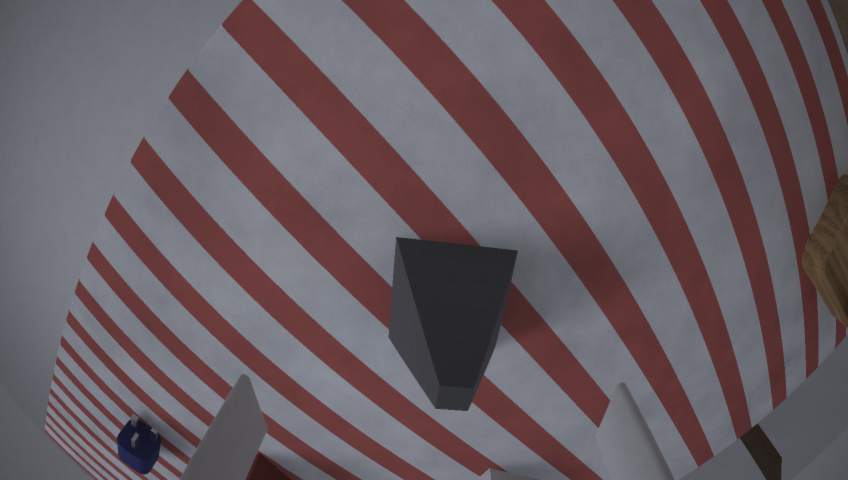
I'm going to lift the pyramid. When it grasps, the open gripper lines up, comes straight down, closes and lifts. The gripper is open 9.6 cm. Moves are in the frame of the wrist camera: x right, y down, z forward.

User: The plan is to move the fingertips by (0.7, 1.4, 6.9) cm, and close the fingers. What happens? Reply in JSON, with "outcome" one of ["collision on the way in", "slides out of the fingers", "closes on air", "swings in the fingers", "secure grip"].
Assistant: {"outcome": "secure grip"}

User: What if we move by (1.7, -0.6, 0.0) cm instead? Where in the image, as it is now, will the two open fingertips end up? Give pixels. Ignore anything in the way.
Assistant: (316, 392) and (658, 386)
